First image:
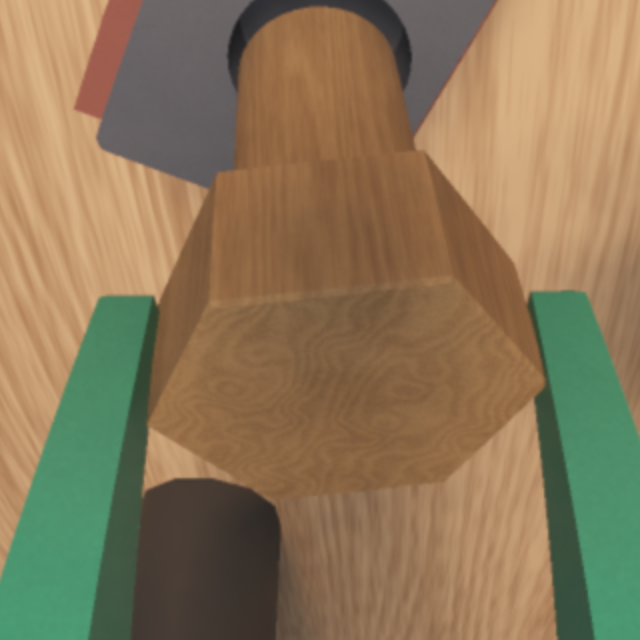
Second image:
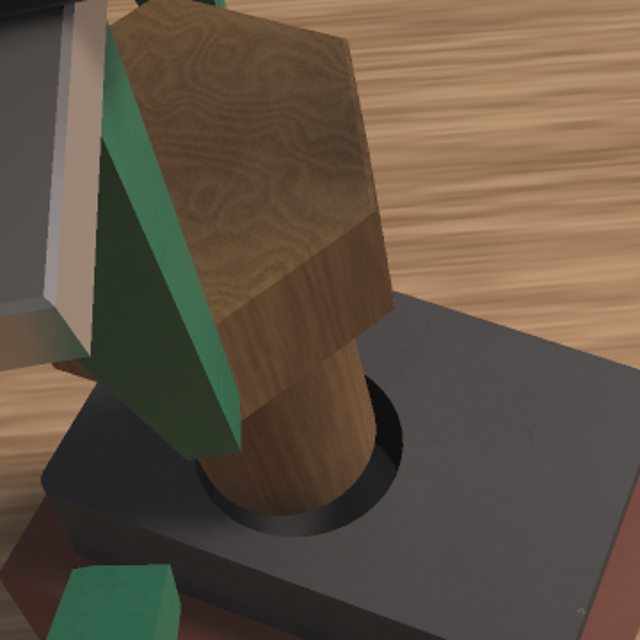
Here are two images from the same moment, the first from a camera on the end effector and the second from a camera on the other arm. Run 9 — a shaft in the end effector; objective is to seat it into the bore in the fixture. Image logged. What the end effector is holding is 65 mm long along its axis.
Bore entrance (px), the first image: [319, 61]
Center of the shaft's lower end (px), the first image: [317, 76]
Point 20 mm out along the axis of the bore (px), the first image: [315, 122]
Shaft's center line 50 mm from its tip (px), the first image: [338, 307]
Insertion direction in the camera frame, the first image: [0.00, -0.63, 0.77]
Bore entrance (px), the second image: [298, 443]
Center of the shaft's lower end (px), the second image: [287, 433]
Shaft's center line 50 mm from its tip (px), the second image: [208, 235]
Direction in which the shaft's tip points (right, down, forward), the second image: [0.08, 0.41, 0.91]
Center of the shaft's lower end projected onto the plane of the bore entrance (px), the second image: [288, 442]
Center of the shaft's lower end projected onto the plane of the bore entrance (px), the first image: [318, 69]
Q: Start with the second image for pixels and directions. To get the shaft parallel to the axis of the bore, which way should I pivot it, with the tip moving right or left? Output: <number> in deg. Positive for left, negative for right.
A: 6
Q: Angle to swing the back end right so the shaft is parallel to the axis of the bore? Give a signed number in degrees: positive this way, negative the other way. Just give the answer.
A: 6
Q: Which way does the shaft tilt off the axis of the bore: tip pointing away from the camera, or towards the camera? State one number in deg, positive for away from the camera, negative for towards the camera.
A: 4
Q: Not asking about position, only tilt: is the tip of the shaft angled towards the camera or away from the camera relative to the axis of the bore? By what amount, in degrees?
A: Away, 4 degrees
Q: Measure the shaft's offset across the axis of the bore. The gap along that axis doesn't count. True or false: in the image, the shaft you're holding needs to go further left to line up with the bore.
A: False
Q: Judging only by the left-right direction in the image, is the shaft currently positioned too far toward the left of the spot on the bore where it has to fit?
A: Yes
